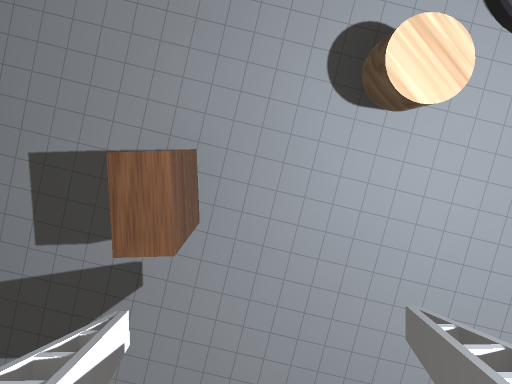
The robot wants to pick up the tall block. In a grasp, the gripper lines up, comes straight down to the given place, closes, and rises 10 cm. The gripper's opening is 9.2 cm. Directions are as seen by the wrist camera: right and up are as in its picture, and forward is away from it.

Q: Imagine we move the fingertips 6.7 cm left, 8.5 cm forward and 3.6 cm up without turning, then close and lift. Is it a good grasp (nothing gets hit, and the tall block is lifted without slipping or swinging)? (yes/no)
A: no

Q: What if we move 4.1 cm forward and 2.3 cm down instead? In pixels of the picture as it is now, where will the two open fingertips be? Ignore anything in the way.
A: (155, 353) and (374, 349)

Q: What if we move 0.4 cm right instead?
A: (141, 327) and (417, 322)

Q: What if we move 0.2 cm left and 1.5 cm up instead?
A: (123, 282) and (400, 277)
